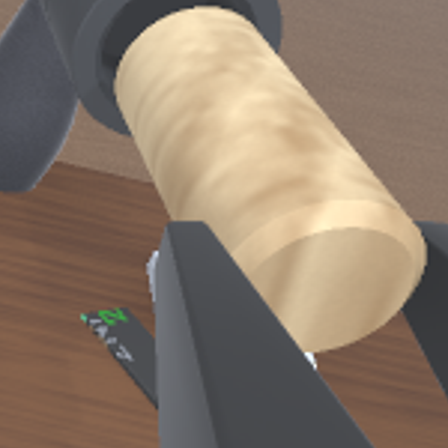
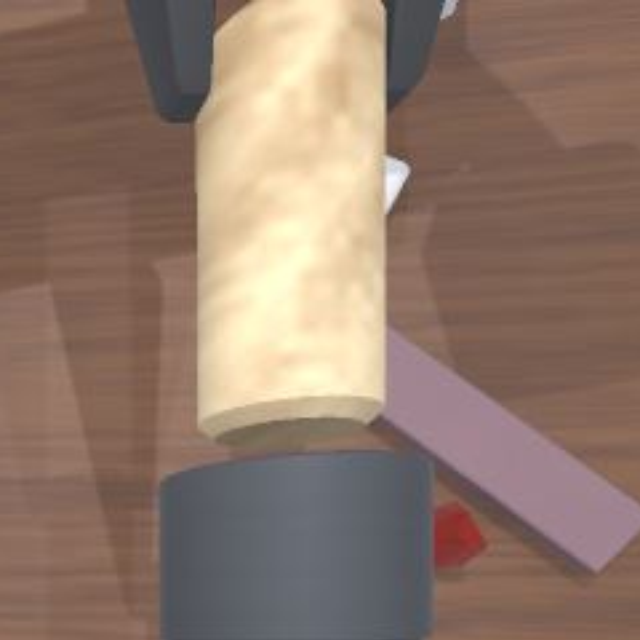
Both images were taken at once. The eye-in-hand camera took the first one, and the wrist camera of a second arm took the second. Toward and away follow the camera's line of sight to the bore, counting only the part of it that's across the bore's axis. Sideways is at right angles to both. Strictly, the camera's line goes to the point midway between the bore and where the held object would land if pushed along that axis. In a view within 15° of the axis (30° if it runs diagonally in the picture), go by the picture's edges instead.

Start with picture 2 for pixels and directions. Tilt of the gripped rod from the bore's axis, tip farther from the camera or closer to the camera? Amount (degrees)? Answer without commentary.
0°
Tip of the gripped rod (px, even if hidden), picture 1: (185,69)
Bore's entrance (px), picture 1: (175,53)
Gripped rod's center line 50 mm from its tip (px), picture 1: (322,289)
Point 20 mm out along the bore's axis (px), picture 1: (216,119)
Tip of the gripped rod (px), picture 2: (287,433)
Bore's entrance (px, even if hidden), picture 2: (287,474)
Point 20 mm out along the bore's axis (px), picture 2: (286,318)
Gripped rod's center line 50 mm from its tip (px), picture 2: (286,39)
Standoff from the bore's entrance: 5.3 mm
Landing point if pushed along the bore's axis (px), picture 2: (287,474)
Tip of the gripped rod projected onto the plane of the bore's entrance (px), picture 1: (175,53)
